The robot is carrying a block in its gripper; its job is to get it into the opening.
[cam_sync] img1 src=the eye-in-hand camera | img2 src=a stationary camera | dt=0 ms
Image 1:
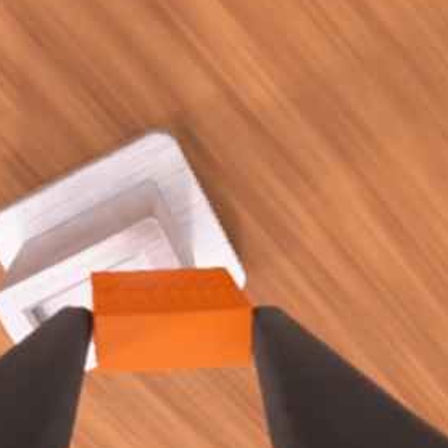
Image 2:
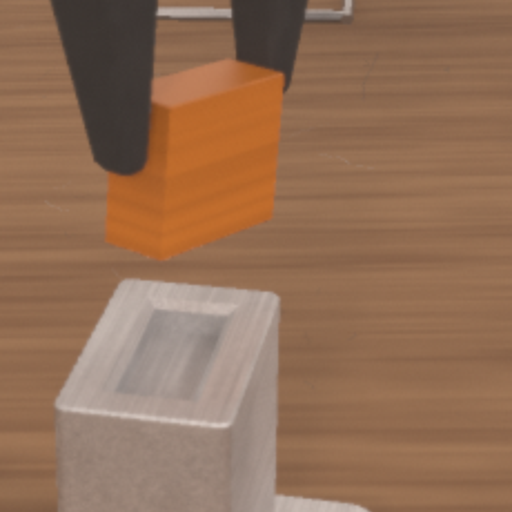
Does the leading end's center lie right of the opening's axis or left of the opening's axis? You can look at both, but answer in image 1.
Right

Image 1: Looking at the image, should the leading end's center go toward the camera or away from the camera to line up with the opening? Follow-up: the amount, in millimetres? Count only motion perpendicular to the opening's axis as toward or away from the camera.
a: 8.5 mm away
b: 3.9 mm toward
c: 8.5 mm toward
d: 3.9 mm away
a

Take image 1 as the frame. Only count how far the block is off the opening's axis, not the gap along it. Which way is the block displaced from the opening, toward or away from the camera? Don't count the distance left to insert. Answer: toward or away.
toward

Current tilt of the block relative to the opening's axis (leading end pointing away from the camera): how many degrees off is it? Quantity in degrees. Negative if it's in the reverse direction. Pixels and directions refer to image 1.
+1

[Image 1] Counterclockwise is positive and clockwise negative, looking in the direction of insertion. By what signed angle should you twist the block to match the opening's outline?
+27°

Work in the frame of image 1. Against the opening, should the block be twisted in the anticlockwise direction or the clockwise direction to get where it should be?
anticlockwise

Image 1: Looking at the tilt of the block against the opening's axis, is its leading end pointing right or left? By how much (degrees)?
Left, 6 degrees
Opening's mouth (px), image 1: (96, 307)
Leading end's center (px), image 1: (158, 294)
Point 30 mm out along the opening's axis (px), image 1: (84, 369)
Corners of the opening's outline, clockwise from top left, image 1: (29, 312), (139, 257), (164, 302), (55, 354)
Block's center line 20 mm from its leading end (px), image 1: (172, 334)
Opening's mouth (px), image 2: (171, 346)
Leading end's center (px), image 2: (190, 231)
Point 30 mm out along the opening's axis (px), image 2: (170, 155)
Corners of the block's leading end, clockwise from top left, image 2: (105, 242), (217, 202), (272, 219), (160, 262)
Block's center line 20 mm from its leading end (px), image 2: (198, 101)
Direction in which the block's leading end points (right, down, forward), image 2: [-0.03, 0.93, 0.38]
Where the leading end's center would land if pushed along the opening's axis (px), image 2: (190, 299)
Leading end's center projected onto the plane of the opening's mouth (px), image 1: (157, 275)

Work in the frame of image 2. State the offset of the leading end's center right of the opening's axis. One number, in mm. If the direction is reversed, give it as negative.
+2.8
